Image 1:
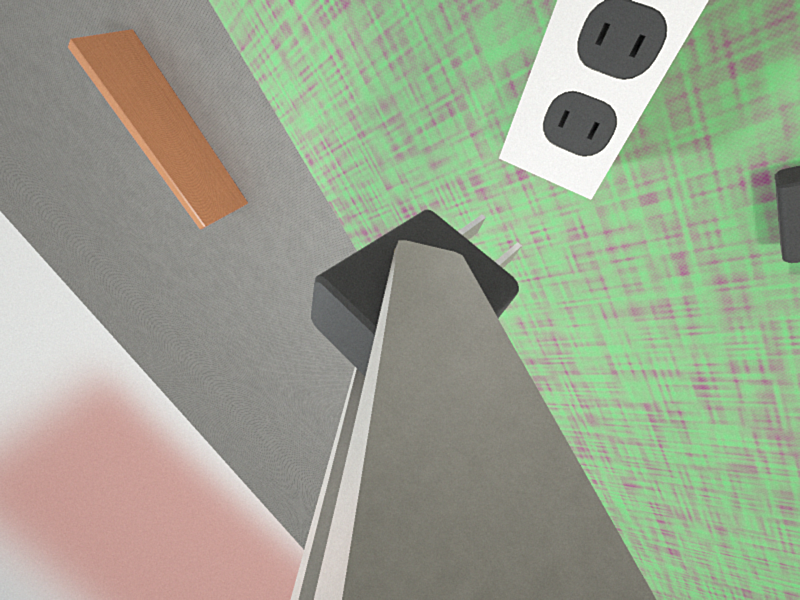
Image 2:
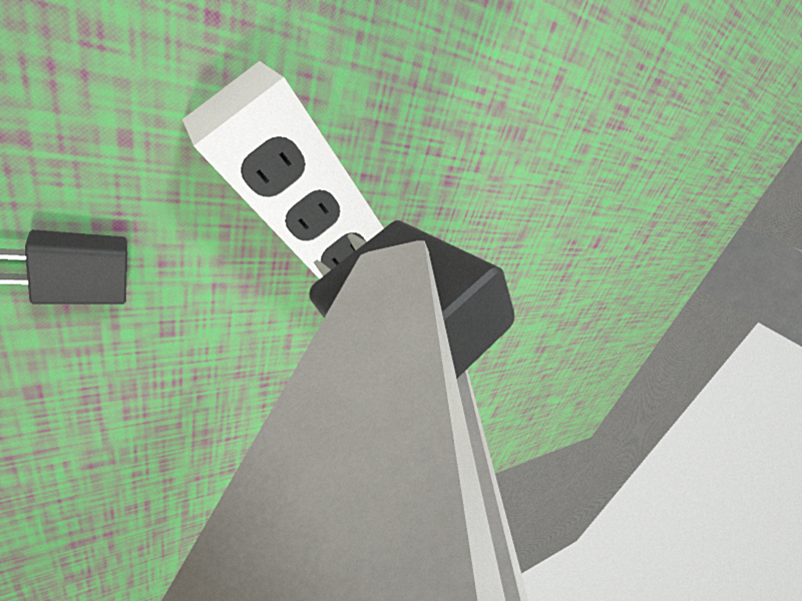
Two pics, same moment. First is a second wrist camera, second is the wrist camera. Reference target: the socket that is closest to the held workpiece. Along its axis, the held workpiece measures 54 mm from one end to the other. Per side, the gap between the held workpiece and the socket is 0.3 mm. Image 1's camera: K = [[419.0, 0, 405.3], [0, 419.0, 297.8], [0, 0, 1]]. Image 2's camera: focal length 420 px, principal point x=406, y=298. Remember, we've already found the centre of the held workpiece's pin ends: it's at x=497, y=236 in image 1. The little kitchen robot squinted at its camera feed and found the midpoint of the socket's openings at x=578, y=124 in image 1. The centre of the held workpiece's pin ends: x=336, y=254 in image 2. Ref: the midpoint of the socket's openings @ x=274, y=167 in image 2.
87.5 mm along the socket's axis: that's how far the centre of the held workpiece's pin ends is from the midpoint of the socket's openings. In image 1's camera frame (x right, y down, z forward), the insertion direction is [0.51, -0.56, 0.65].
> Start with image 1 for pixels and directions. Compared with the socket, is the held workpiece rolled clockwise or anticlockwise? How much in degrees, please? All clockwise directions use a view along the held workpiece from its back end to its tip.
7 degrees clockwise

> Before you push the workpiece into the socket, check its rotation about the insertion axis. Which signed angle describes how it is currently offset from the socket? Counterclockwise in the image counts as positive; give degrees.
-7°

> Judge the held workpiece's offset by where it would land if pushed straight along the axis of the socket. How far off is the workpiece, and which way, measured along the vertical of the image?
6 mm toward the bottom

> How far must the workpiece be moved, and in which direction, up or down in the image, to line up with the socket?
6 mm up

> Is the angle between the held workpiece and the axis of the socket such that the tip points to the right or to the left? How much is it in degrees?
10 degrees right
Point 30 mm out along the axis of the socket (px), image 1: x=558, y=149
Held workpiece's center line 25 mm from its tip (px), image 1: x=443, y=279
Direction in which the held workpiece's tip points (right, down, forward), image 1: [0.66, -0.51, 0.56]
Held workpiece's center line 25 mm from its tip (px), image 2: x=382, y=287
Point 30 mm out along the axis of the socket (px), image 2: x=293, y=193
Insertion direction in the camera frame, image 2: [-0.48, -0.55, 0.69]
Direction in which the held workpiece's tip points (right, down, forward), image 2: [-0.58, -0.40, 0.71]
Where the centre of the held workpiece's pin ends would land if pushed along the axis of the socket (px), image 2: x=263, y=159
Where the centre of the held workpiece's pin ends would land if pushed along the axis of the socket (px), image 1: x=574, y=139
